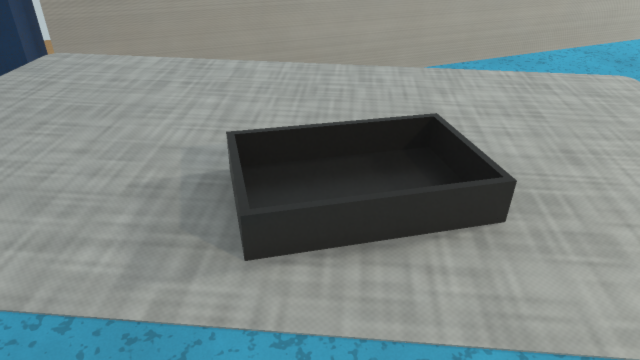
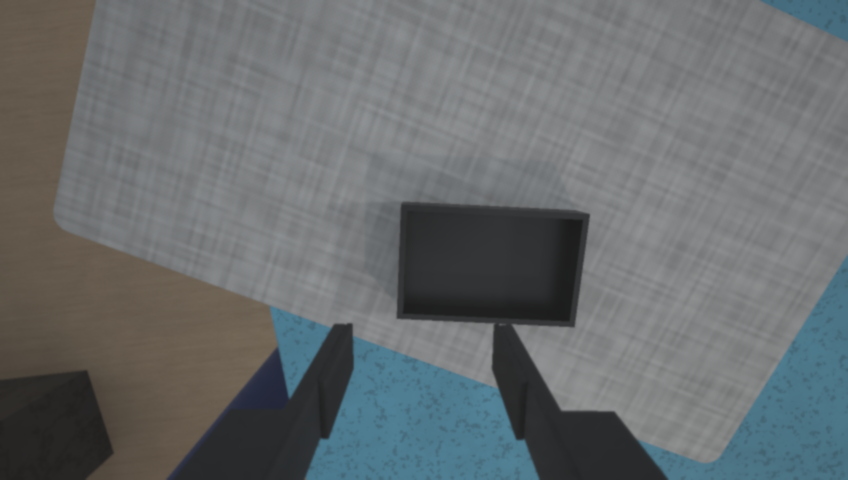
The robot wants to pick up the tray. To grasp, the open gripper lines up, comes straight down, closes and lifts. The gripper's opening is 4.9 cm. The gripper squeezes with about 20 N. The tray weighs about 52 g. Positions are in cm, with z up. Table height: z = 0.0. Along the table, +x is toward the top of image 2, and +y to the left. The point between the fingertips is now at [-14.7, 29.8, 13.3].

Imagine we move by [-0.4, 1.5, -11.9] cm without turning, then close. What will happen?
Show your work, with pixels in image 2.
Open fingertips: [365, 268] and [438, 268]
Their height above the table: 1.5 cm
Way in: clear.
The fingers overlap it by 0.8 cm from their tips.
Width at the pads: 0.4 cm
Once gripped, the pads press on it head-on.
Weight: about 52 g
Center of mass: [486, 262], 5.8 cm horizontally from the middle of where it's gripped
The pads can hold that.
Answer: It's held firmly, and lifts cleanly.

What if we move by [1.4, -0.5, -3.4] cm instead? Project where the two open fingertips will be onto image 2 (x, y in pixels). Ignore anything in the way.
[378, 278] and [489, 279]

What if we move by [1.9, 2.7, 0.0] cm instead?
[271, 294] and [414, 295]

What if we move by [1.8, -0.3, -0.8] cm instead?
[364, 290] and [498, 290]

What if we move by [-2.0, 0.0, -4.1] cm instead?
[371, 343] and [474, 343]
